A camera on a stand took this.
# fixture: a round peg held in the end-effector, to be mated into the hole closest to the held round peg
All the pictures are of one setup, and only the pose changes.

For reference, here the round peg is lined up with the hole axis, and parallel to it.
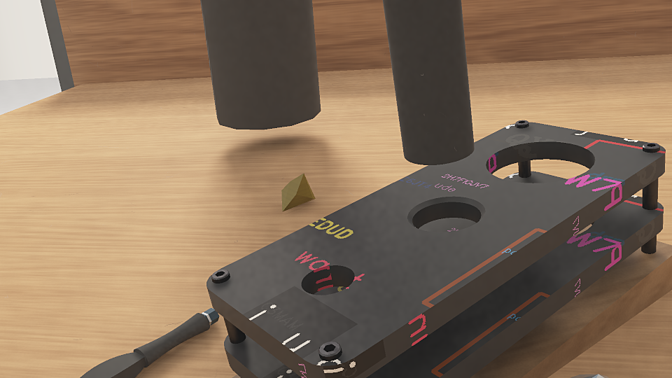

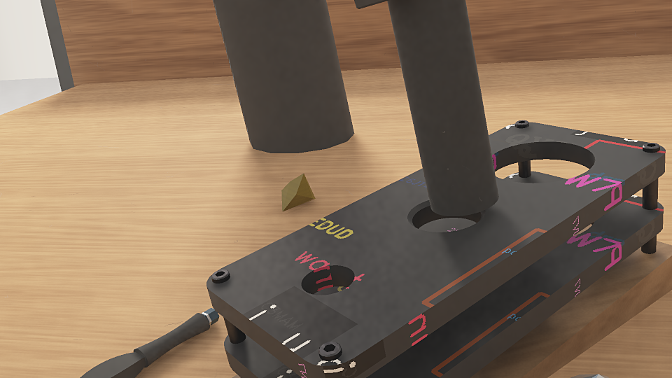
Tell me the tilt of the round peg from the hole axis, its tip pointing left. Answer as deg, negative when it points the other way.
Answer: -5

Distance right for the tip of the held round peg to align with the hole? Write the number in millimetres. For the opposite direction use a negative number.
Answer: -6.1

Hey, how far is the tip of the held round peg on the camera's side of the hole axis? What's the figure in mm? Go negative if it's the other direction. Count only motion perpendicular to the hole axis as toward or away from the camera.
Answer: -0.9
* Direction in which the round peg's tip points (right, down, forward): [0.24, 0.91, 0.35]

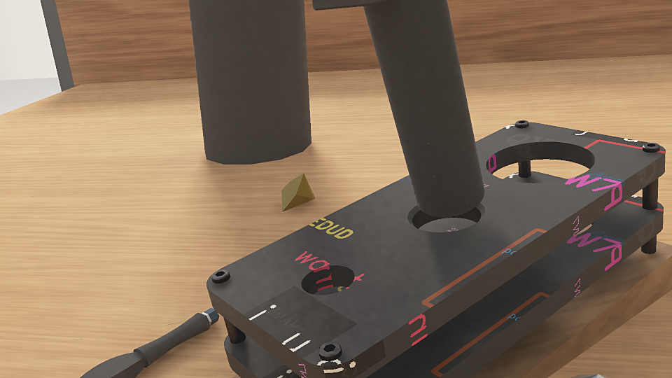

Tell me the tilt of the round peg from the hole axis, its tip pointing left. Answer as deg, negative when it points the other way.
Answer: -6

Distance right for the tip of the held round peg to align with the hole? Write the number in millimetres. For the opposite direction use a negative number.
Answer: -2.0

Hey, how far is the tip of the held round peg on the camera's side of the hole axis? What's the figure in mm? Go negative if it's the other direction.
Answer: -0.3
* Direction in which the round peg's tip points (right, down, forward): [0.28, 0.79, 0.55]

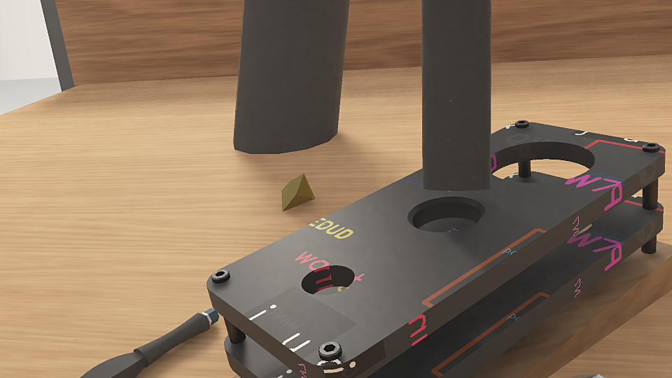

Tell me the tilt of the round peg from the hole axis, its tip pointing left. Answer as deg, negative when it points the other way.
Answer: 6

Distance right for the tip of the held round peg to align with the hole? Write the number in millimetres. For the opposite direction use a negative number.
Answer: -4.1

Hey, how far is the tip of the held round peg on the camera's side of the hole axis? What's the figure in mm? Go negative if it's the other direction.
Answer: -3.8
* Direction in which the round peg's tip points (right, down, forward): [0.02, 1.00, 0.08]

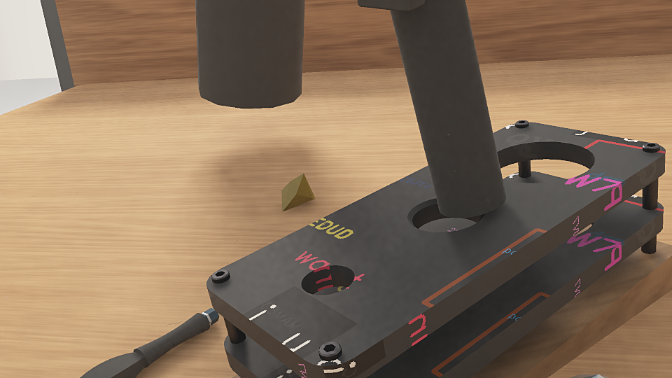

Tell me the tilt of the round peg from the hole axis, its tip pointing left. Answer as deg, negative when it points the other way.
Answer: -7

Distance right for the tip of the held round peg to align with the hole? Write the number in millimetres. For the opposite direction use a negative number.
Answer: -8.6

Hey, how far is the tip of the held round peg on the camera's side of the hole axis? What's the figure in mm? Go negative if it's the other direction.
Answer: -2.8
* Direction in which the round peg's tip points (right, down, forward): [0.27, 0.90, 0.33]

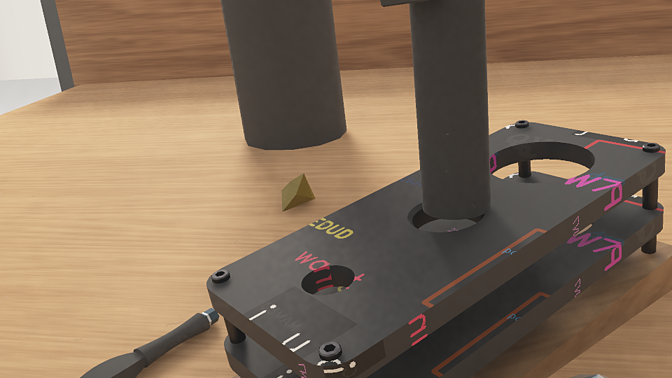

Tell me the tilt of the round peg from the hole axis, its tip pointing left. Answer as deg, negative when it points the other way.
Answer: 3

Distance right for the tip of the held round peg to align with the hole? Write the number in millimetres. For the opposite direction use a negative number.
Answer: -3.5

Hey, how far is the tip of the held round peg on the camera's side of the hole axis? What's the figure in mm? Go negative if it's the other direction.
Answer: -1.5
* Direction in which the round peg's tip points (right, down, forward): [0.11, 0.93, 0.34]

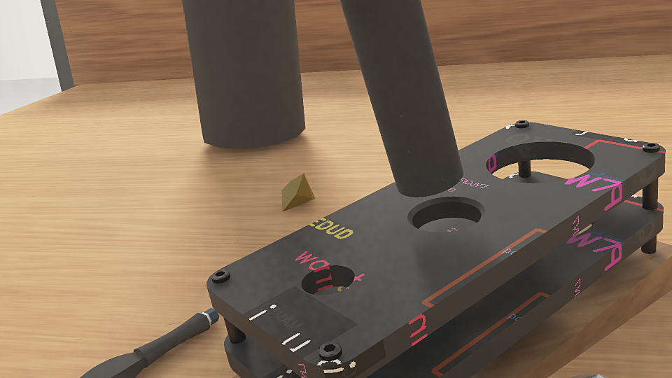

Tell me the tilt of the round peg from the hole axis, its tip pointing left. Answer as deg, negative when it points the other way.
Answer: -8

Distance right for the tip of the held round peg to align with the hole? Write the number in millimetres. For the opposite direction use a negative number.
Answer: 3.7

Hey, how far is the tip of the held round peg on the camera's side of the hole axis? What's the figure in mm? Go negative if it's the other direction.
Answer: -2.1
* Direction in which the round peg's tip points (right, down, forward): [0.30, 0.85, 0.43]

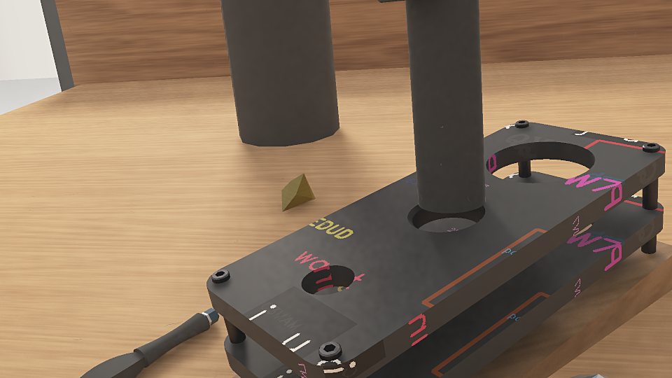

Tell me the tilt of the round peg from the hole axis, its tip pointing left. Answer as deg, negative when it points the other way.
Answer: 3

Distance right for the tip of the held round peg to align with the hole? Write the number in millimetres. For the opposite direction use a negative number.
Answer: -2.2

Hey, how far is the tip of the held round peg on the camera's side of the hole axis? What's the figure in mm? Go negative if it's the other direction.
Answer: -4.4
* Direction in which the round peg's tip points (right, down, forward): [0.10, 0.95, 0.29]
